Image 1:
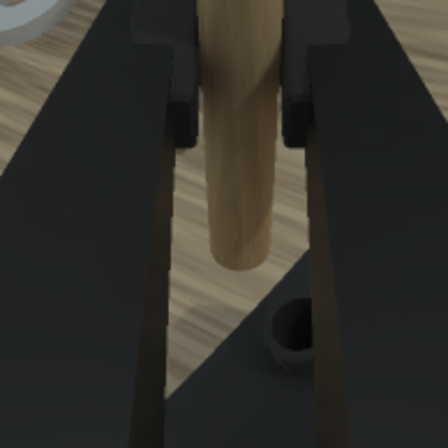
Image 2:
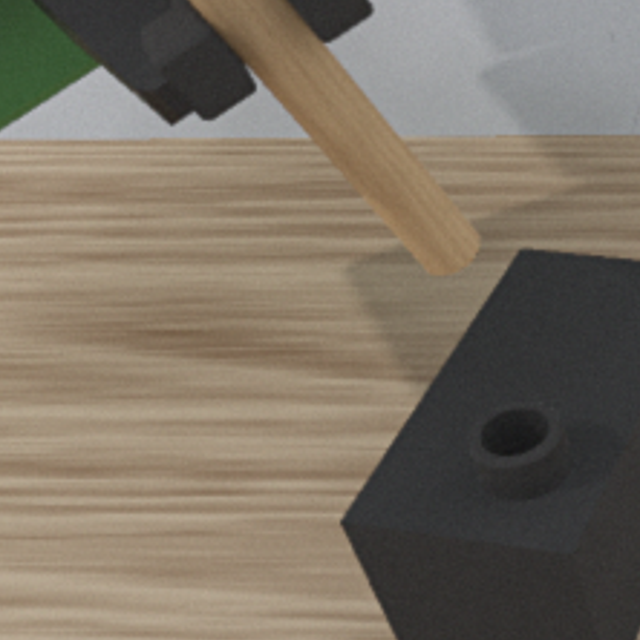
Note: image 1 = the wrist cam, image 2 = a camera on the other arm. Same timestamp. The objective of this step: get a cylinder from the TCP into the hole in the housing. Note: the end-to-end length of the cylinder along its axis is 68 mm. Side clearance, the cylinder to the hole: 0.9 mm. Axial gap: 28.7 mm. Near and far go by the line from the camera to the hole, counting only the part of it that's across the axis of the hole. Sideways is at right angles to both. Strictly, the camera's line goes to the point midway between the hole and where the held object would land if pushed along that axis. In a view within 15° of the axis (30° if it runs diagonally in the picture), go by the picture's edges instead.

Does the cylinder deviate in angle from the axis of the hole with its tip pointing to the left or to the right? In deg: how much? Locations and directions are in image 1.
16° left

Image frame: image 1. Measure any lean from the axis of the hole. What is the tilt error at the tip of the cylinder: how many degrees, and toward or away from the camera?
10° away from the camera

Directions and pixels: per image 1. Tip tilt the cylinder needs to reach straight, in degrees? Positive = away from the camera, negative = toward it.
-10°

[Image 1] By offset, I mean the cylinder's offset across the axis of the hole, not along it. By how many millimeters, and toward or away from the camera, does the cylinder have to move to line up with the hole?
2 mm away from the camera.

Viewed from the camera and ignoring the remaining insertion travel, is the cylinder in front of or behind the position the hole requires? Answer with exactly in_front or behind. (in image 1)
in_front

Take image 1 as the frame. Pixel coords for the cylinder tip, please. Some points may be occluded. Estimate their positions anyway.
[240, 248]

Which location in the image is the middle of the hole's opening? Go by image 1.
[300, 323]

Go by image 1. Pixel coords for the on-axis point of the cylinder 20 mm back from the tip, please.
[240, 157]

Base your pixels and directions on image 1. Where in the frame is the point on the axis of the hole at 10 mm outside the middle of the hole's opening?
[282, 296]

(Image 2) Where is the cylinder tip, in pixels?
[455, 255]

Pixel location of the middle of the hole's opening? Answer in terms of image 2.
[514, 431]

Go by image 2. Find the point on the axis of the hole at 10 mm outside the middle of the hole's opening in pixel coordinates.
[497, 378]

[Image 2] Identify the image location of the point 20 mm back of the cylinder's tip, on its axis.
[355, 136]

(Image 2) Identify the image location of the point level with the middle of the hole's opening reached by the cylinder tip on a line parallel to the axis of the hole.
[509, 422]

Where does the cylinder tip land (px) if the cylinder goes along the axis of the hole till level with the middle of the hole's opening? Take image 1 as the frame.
[301, 336]

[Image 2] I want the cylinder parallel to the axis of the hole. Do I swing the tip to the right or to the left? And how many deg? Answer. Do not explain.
18° left

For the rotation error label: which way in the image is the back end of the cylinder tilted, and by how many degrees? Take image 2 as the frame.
Left, 18°
